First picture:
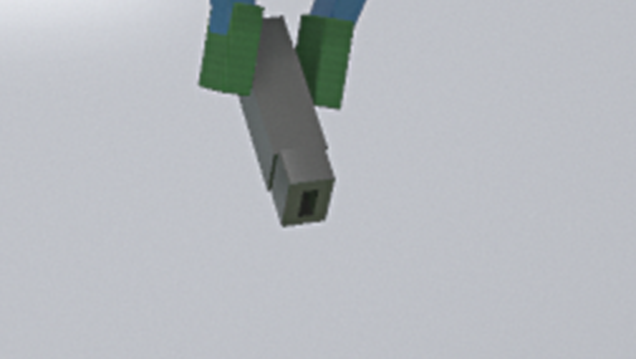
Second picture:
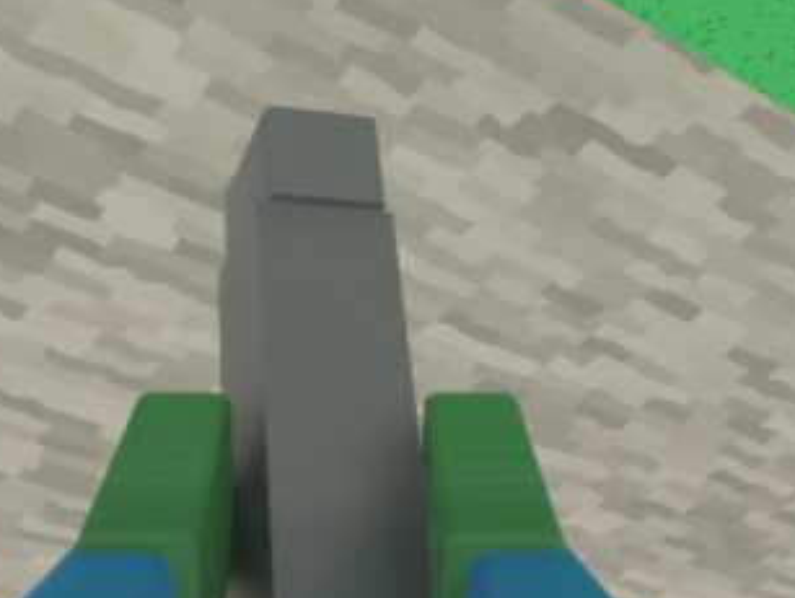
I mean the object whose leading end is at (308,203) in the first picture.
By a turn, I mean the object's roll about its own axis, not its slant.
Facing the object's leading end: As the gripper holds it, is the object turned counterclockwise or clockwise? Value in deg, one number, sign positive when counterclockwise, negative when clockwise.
18.7

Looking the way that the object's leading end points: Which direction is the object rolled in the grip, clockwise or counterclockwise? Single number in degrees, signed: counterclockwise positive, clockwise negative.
-18.7

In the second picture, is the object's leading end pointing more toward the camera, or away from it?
Away

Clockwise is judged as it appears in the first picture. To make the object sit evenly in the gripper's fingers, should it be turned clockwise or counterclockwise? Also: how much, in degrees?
18.7 deg clockwise
